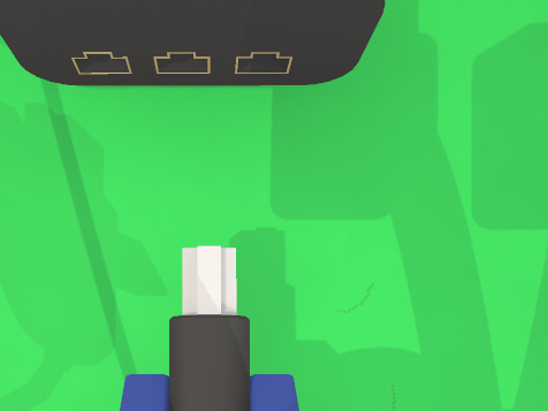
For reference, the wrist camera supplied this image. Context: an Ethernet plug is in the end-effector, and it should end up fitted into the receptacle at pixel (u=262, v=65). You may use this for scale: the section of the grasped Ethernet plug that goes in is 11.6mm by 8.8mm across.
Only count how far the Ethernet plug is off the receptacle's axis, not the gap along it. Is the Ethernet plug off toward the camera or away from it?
toward

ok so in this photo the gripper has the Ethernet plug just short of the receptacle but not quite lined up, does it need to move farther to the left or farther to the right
farther to the right
